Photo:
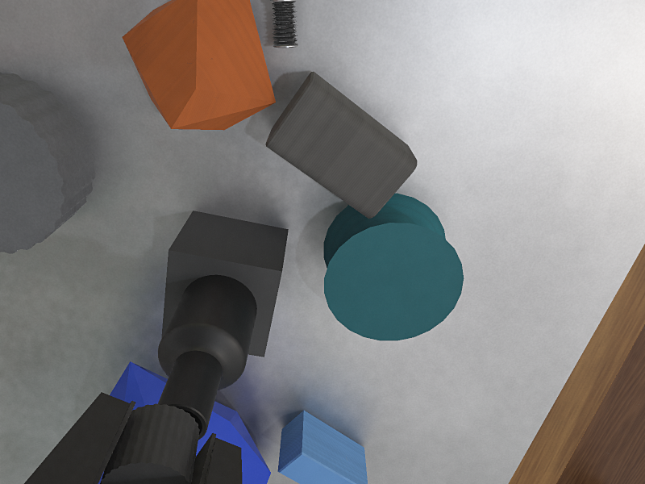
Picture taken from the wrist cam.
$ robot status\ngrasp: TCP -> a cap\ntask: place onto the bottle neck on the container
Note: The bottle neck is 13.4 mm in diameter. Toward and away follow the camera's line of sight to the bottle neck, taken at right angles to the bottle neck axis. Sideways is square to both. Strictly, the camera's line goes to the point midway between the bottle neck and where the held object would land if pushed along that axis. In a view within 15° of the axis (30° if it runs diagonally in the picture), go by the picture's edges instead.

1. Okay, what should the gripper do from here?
Tilt the cap's tail end 6° left, pivoting on its leading end. Shift the cap 3.8 mm right and 1.7 mm to the far side. Then guide it straight on.

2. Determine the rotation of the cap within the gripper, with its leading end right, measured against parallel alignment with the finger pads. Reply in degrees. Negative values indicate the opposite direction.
-6
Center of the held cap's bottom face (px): (159, 430)
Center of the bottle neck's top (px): (179, 425)
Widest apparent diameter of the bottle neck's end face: 56 px
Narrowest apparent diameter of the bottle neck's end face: 39 px
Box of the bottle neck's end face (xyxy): [151, 405, 207, 444]
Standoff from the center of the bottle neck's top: 4.3 mm
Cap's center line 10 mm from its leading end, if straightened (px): (145, 469)
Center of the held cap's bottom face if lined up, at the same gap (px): (174, 440)
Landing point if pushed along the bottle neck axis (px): (165, 416)
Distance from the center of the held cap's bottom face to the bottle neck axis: 4.2 mm
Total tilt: 6°
